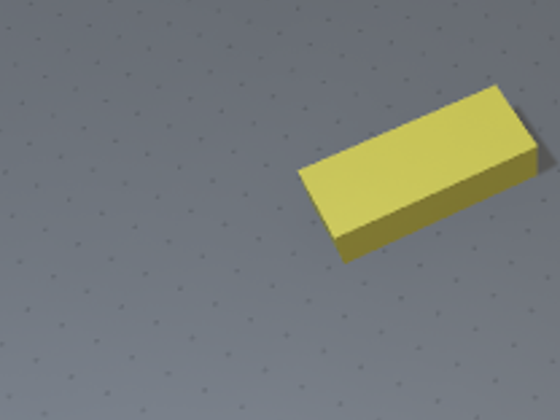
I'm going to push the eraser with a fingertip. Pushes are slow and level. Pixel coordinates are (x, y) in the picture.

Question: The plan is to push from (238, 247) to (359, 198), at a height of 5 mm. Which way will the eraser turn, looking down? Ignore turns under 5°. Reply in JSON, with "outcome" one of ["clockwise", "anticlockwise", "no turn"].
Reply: {"outcome": "no turn"}
